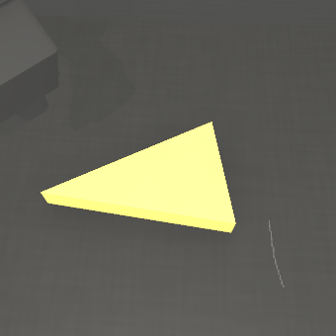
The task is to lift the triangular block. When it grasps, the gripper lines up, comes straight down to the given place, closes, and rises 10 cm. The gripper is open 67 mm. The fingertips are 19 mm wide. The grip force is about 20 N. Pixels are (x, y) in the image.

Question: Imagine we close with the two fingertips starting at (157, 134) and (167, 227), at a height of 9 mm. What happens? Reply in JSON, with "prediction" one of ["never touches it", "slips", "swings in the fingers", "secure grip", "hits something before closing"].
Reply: {"prediction": "secure grip"}
